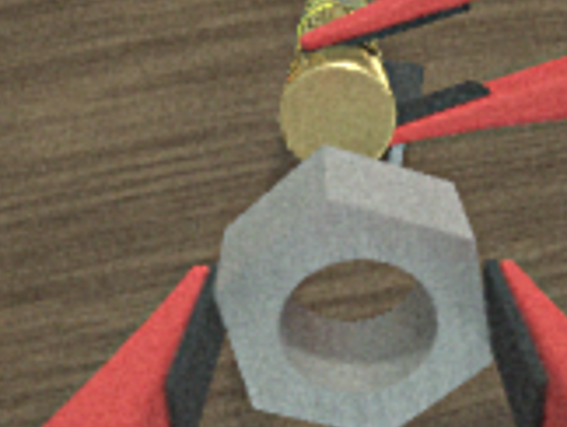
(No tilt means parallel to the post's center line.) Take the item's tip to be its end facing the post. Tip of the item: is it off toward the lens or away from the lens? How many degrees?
Toward the lens, 5°
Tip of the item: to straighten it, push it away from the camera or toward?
Away
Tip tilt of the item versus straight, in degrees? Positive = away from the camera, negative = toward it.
-5°
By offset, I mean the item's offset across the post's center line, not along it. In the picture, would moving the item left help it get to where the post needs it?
Yes
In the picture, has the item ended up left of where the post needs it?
No
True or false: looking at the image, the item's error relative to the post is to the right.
True
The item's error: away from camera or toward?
Away from the camera.
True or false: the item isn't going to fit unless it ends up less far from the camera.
True
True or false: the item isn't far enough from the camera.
False
